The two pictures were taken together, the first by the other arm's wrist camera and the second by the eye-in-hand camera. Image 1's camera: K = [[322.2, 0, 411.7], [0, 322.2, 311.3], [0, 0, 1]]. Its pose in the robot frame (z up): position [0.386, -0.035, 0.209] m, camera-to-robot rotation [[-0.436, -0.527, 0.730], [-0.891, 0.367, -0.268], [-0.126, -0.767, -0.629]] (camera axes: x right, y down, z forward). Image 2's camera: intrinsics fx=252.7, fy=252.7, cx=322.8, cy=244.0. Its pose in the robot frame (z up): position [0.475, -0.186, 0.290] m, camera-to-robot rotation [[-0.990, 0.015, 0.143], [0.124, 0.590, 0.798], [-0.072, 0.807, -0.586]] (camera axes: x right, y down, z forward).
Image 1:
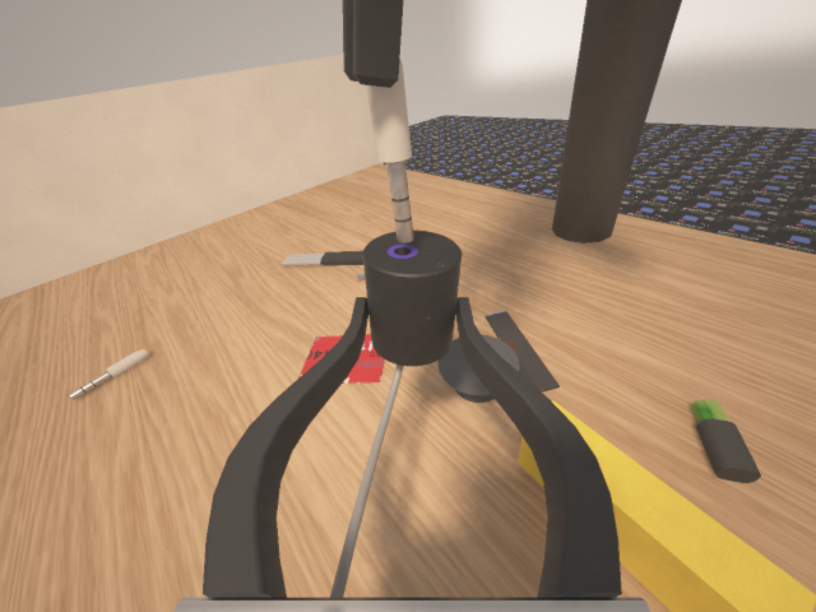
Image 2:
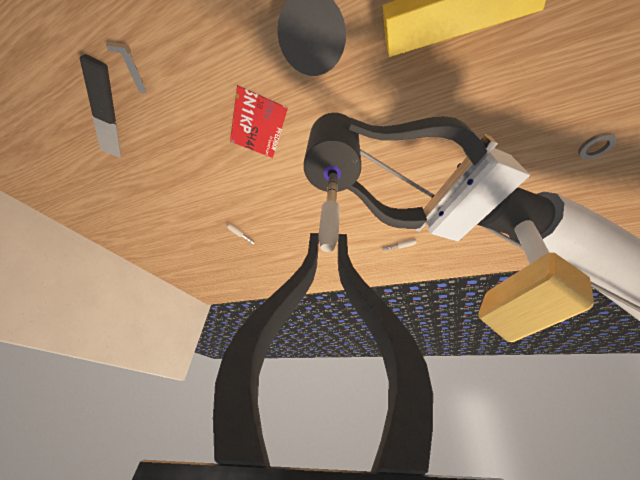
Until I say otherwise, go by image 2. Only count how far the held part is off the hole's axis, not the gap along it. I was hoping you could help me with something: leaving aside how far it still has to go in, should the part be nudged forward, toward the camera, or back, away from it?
back

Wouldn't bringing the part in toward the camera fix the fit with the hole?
No

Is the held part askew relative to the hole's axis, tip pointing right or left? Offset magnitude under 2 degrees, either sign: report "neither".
neither

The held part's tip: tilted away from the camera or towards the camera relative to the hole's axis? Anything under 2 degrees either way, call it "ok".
Towards
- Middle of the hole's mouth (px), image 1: (402, 251)
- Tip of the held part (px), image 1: (406, 241)
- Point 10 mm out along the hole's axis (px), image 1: (402, 227)
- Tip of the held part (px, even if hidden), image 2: (333, 176)
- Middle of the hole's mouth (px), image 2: (332, 173)
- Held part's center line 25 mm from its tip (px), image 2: (331, 201)
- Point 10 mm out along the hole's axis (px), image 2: (331, 181)
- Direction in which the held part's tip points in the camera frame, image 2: [0.08, -0.79, 0.60]
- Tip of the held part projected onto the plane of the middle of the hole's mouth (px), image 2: (333, 172)
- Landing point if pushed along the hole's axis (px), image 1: (406, 252)
